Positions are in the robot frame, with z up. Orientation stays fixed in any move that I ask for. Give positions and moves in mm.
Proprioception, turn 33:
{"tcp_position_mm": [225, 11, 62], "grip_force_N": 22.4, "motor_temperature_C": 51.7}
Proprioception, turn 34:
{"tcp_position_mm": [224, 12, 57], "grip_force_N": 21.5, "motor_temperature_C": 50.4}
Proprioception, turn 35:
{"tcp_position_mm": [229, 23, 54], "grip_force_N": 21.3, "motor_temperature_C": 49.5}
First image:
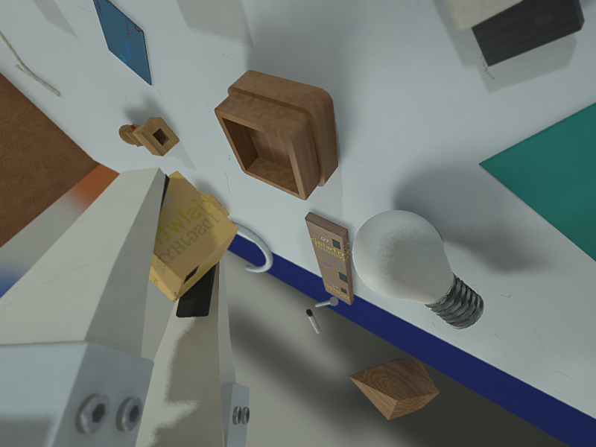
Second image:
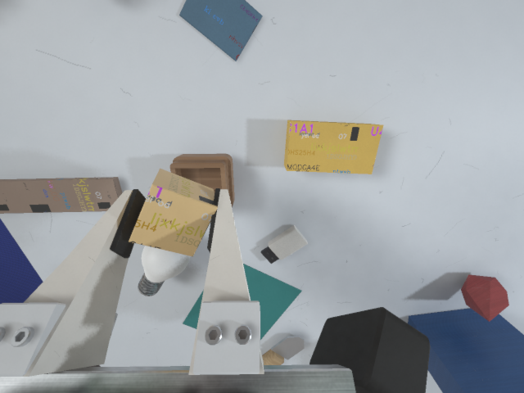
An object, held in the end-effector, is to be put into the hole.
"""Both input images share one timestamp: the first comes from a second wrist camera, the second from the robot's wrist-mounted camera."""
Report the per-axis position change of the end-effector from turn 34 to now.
[5, 11, -3]
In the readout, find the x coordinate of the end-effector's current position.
229 mm
